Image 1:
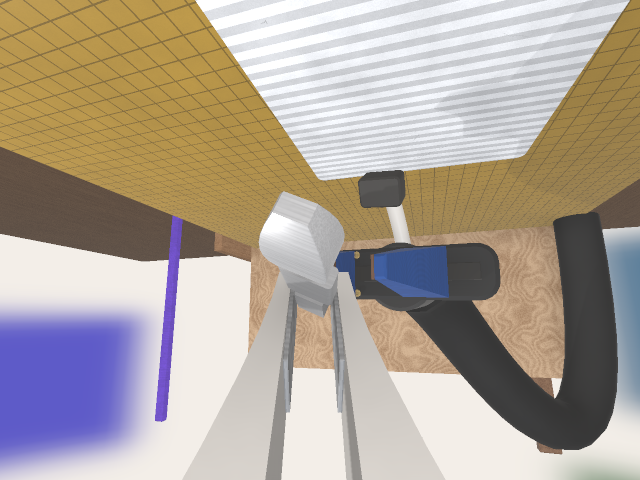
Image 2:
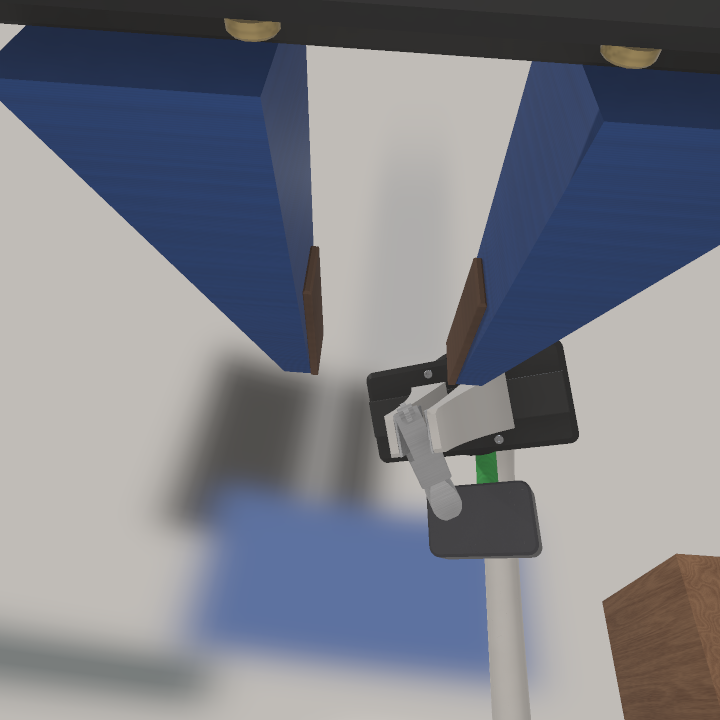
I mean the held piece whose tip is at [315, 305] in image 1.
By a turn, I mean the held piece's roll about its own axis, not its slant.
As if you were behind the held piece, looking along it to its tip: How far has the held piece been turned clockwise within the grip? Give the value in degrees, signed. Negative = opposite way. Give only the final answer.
+24
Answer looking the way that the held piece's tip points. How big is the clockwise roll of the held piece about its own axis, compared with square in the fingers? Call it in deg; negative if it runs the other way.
+24
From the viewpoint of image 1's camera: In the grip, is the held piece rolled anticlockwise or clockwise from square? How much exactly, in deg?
24° clockwise
